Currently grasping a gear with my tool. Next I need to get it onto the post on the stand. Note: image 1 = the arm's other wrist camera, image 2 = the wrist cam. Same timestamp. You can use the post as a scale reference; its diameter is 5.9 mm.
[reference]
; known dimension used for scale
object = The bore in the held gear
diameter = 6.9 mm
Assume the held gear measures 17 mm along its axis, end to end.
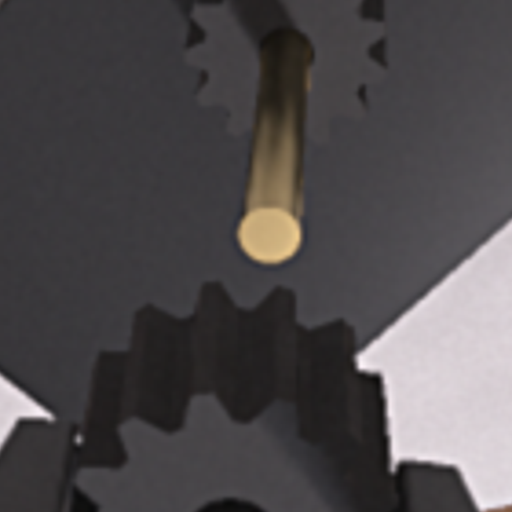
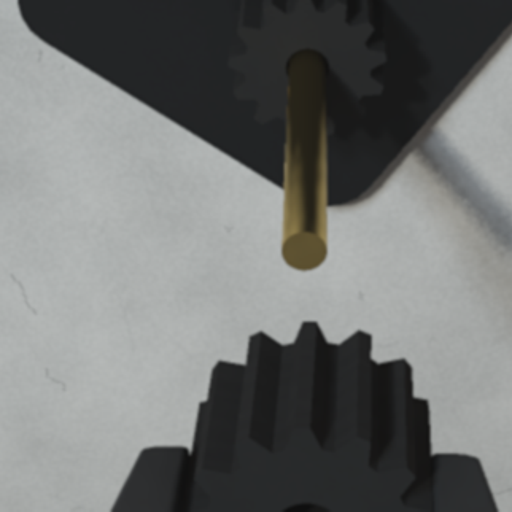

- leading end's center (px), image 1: (236, 413)
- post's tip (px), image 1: (269, 235)
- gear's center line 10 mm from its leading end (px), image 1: (233, 483)
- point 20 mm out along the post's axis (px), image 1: (260, 334)
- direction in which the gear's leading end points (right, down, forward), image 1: [0.03, -0.57, 0.82]
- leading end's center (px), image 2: (314, 418)
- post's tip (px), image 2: (304, 251)
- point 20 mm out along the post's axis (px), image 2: (302, 350)
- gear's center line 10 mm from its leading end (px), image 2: (310, 482)
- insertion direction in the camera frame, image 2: [-0.02, -0.39, 0.92]
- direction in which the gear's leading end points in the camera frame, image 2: [0.02, -0.37, 0.93]
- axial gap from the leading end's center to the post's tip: 33 mm
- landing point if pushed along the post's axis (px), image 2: (315, 246)
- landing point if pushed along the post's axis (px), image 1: (254, 240)

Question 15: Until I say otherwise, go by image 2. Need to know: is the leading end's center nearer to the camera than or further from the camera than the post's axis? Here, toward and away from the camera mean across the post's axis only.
nearer

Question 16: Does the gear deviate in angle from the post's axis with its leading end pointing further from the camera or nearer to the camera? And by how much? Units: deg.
further, 1°

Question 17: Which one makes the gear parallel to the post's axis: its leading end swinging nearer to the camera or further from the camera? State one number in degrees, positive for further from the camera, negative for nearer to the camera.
-1

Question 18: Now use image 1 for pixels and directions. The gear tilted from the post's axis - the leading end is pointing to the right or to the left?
left
